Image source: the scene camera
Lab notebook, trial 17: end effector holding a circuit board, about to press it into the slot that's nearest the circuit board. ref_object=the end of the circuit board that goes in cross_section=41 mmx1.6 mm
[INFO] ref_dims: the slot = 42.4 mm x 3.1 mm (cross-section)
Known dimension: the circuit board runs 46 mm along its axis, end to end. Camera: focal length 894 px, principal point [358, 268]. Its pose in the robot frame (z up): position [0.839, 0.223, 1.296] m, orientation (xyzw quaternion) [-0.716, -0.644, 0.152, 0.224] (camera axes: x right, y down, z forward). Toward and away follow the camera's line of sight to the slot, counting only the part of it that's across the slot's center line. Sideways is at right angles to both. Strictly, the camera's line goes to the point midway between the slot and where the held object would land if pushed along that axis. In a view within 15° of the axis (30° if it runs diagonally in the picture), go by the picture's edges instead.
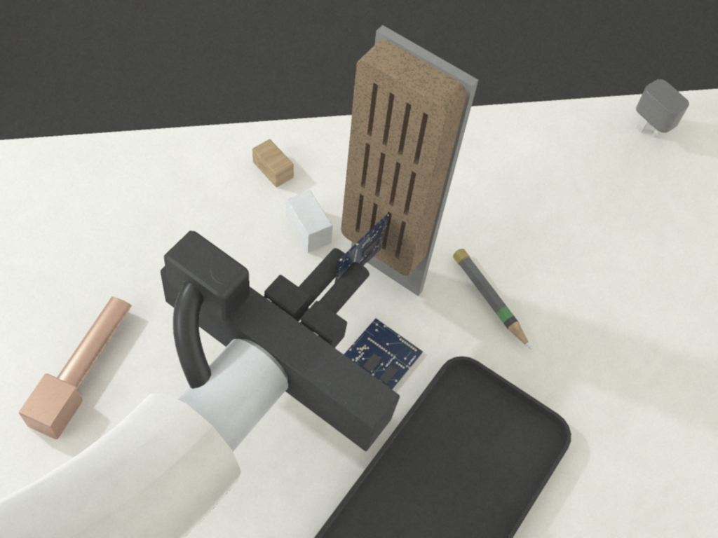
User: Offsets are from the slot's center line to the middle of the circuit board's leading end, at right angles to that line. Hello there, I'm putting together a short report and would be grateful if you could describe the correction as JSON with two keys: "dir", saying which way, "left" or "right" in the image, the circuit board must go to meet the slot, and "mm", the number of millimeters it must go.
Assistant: {"dir": "right", "mm": 1}
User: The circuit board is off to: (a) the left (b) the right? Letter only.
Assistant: a
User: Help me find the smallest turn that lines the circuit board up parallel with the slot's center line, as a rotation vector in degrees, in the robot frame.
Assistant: [0, 0, 4]
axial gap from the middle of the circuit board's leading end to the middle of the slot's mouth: 1 mm
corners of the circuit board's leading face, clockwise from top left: [387, 213], [389, 215], [380, 249], [379, 247]
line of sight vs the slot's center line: 60 deg
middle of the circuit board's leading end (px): [384, 232]
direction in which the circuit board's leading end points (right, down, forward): [0.65, -0.63, 0.43]
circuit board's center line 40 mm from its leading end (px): [342, 271]
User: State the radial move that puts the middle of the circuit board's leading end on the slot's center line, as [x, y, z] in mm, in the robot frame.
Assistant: [0.8, 0.8, 0.1]
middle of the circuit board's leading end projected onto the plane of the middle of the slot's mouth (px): [385, 230]
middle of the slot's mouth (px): [386, 231]
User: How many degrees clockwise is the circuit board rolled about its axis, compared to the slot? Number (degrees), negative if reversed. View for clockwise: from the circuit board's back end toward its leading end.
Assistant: 3
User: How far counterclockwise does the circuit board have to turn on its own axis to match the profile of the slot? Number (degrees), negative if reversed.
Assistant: 3
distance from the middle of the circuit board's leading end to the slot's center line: 1 mm
